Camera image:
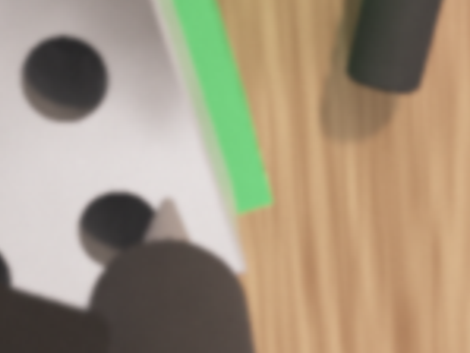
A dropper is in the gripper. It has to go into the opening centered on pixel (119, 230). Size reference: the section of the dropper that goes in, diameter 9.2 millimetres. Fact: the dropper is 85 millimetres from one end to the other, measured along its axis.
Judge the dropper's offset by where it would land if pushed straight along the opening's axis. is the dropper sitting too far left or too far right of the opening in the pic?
too far right

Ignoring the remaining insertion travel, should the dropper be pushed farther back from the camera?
Yes.

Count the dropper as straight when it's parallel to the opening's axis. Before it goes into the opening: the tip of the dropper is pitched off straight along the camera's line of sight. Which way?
Away from the lens

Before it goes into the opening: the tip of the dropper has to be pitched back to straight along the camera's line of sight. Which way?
Toward the lens
